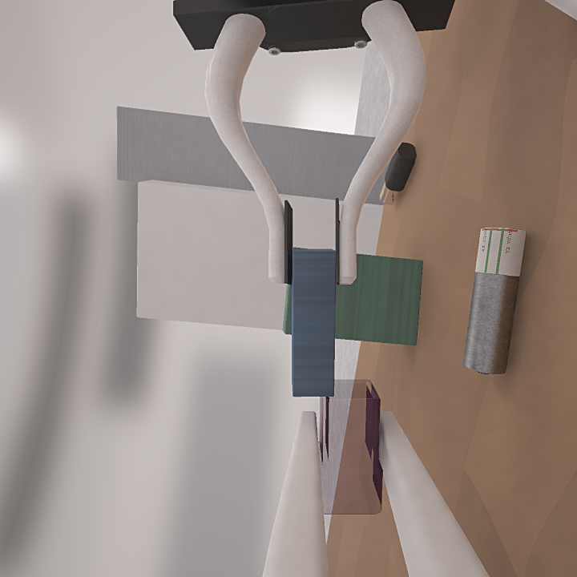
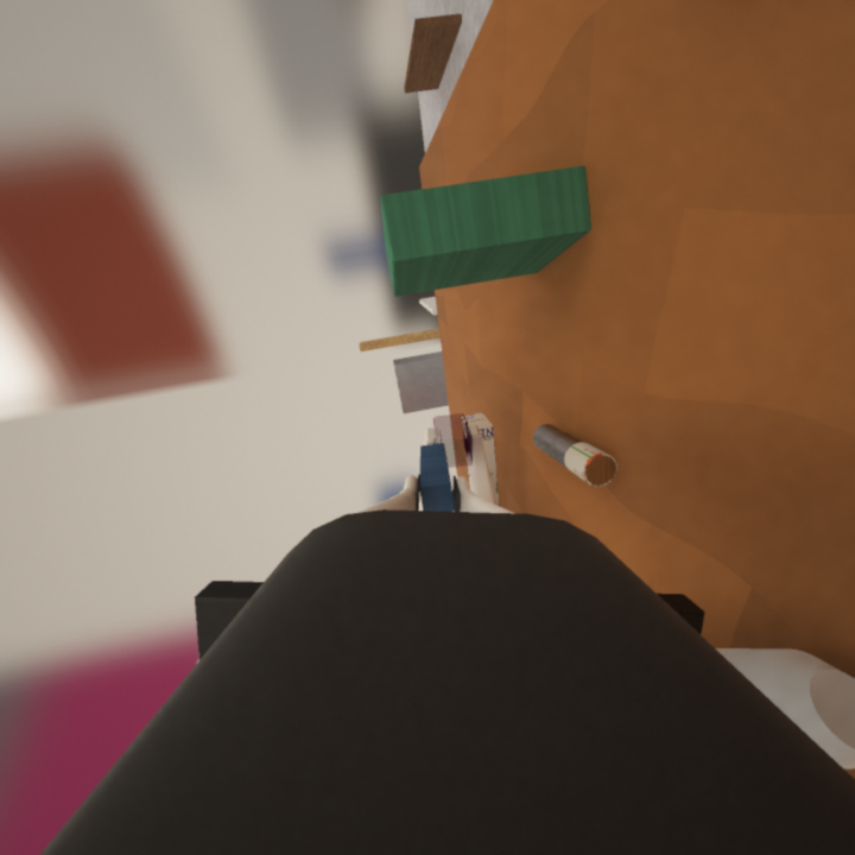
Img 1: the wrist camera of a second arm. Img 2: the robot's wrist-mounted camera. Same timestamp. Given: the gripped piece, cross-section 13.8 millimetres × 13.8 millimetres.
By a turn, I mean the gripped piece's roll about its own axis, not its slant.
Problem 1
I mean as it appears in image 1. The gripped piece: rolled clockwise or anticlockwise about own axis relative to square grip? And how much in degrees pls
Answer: 9° anticlockwise
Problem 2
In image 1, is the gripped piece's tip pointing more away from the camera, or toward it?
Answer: Away
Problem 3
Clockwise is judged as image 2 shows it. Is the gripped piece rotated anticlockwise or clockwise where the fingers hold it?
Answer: Anticlockwise
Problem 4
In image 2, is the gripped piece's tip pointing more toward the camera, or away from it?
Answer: Away
